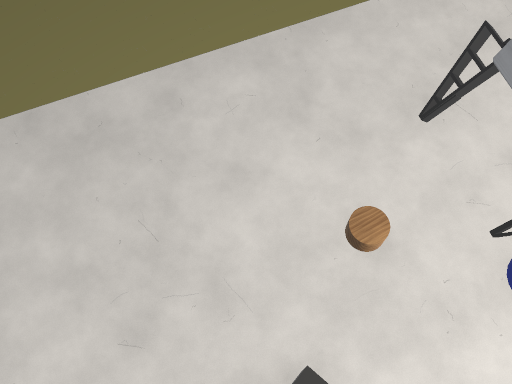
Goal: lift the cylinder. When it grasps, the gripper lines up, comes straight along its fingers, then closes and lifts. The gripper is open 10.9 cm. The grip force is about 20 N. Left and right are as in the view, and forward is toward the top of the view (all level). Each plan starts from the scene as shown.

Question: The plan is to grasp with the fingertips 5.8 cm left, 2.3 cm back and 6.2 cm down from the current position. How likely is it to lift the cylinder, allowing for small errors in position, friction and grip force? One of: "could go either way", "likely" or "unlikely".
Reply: likely

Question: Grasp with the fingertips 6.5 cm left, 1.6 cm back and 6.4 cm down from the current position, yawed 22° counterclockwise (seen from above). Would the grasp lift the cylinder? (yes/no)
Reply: yes

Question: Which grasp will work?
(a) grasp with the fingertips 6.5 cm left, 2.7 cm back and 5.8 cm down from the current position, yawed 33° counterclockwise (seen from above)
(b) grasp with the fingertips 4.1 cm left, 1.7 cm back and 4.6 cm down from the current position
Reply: (a)
